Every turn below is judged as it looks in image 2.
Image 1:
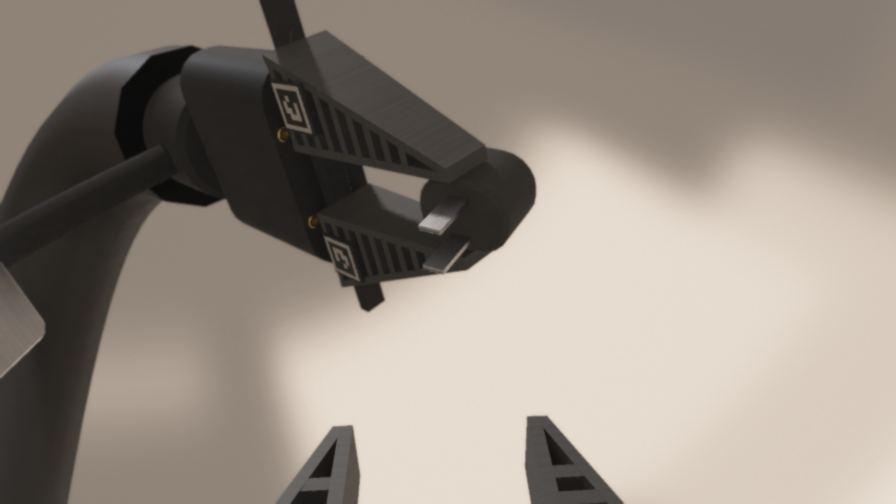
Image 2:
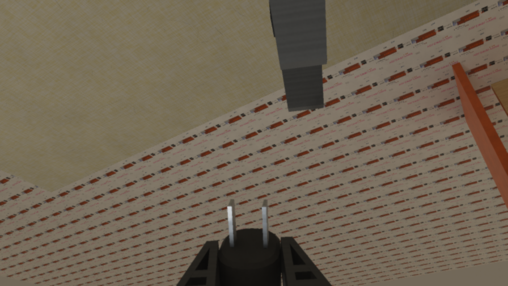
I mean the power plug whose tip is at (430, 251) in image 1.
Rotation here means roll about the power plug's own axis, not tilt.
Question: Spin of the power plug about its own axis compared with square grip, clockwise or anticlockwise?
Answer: Clockwise
